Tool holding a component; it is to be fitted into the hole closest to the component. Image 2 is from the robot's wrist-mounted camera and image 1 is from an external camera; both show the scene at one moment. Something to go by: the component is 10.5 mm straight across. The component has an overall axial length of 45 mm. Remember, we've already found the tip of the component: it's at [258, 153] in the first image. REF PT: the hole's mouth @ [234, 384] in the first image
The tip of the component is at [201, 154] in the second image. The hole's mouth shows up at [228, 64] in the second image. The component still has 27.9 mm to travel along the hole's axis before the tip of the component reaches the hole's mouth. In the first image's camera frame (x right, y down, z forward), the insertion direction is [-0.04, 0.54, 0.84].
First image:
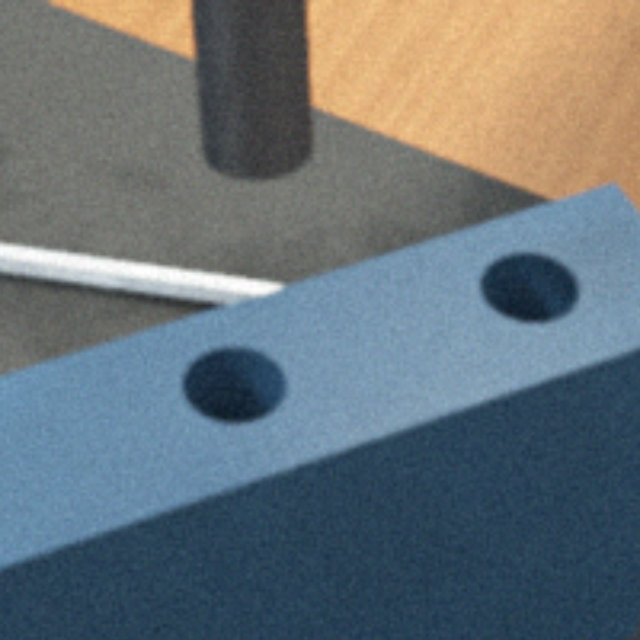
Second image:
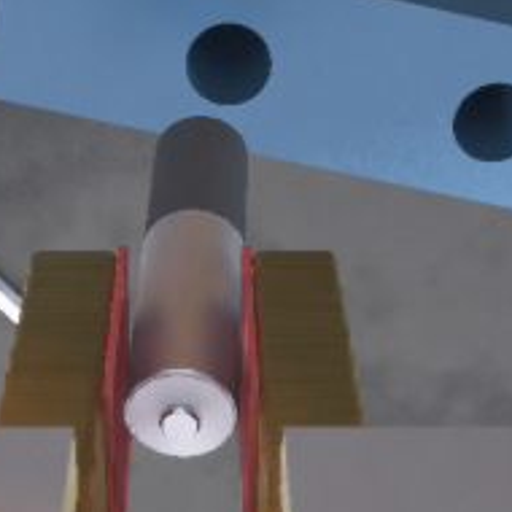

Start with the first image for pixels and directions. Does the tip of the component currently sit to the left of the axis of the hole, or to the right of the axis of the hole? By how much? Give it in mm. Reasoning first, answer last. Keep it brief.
Tip at [258, 153], hole at [234, 384]
Gap along the axis ≈ 27.9 mm
Pushed straight in, it lands at [255, 365]
Its miss has a component of 20.5 px to the right
Scale that way ≈ 9.47 px/mm
Offset = 20.5 / 9.47 = 2.2 mm
=> 2.2 mm right

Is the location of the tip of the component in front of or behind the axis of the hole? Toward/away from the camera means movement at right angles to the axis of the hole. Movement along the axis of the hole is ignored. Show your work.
The first image: tip at [258, 153], hole at [234, 384]
The second image: tip at [201, 154], hole at [228, 64]
Let g be the gap along the axis, d the offset away from the first image's camera, and s the offset to the right in the first image
s ≈ 2.2 mm
In the first image it looks 21.4 mm out along the axis: 0.69 g + 0.72 d - 0.01 s = 21.4
In the second image it looks -3.5 mm across the axis (right is positive): -0.66 d - 0.75 s = -3.5
Solving: g = 28.1 mm, d = 2.8 mm
=> Behind

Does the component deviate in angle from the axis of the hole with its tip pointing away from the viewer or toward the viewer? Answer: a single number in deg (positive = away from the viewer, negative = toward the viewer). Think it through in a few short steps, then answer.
If it were straight, the component would be seen about 50° from end-on
It's seen about 59° from end-on
Its back end leans 59 - 50 = 9° away from the viewer, so its tip points toward the viewer
=> -9

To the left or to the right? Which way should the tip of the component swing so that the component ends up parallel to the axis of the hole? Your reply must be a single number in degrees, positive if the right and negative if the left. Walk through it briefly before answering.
Tip at [258, 153]
10 mm back along its center line: [252, 54]
If it were straight, that would be at [259, 64]
The difference has a component of 7.5 px to the left
At about 11.09 px/mm, that's 7.5 / 11.09 = 0.7 mm
Its back end leans asin(0.7 / 10) = 4° that way, so its tip points to the right
=> -4

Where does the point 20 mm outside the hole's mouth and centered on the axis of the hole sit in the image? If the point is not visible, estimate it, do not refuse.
[235, 238]

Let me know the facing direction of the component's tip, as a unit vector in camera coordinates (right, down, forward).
[0.03, 0.67, 0.74]

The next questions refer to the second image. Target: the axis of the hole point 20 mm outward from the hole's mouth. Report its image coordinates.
[231, 121]

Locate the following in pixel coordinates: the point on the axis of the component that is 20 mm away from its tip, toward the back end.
[193, 259]

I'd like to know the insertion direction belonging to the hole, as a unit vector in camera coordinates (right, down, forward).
[0.00, -0.49, 0.87]

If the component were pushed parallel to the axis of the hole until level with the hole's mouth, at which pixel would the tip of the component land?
[201, 71]

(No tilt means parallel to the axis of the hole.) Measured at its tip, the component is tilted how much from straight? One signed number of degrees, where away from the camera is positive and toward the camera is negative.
-9°

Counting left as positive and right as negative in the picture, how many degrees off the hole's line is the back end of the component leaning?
3°

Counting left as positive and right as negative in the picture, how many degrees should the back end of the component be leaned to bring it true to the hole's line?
-3°
